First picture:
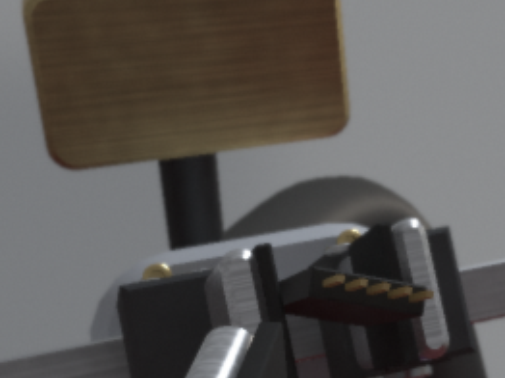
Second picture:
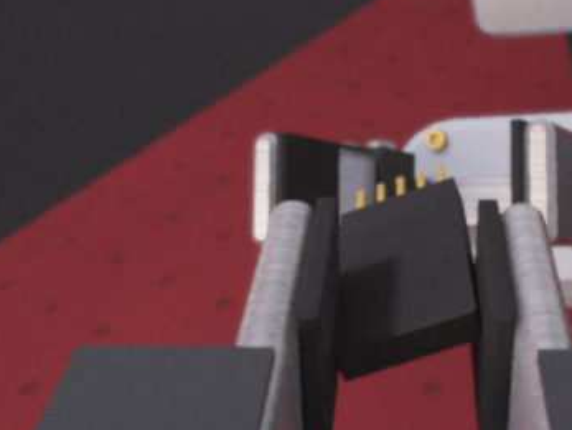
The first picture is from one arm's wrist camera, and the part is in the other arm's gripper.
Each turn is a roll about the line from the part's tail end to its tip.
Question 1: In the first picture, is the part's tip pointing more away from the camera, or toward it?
toward
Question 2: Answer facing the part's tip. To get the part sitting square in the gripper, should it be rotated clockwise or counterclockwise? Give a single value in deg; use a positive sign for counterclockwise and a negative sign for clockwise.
20
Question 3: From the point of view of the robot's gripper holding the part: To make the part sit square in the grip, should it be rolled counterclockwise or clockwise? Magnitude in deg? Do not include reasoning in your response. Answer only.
clockwise, 20°
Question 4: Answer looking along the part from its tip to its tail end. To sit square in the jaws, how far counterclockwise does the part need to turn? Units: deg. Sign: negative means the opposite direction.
20
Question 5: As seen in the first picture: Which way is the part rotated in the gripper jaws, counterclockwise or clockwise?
clockwise
